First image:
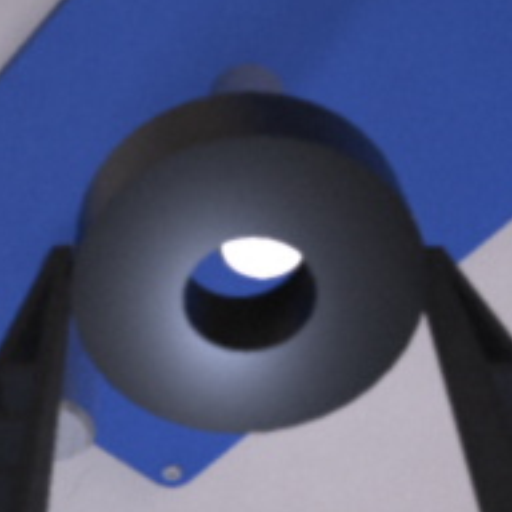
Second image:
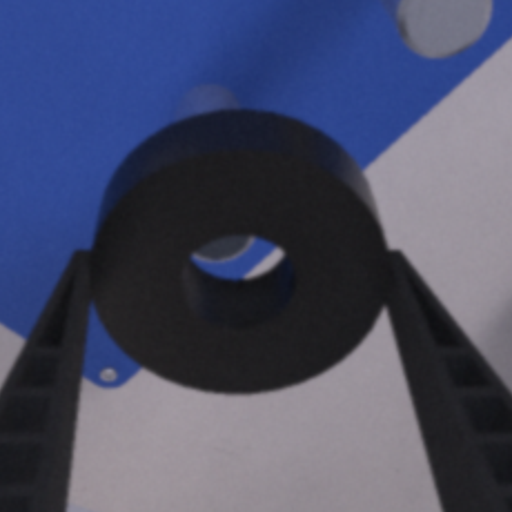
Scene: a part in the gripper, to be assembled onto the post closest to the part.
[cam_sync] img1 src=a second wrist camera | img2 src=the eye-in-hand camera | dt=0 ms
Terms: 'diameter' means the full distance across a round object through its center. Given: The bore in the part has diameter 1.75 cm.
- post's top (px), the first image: (264, 241)
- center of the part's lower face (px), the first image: (241, 243)
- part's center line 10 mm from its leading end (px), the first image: (247, 283)
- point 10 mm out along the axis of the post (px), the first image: (269, 282)
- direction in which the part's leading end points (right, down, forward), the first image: [-0.03, -0.54, 0.84]
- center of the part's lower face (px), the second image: (236, 235)
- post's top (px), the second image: (216, 231)
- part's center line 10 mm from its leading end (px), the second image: (237, 270)
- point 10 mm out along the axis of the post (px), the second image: (218, 264)
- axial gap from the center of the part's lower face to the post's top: 1.0 mm
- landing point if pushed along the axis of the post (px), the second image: (236, 232)
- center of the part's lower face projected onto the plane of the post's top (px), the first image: (240, 240)

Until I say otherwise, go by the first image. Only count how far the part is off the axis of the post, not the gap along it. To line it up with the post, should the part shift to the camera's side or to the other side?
the other side

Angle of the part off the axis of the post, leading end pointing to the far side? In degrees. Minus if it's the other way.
1

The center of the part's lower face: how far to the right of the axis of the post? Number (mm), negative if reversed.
-3.2

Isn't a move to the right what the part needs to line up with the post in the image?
Yes
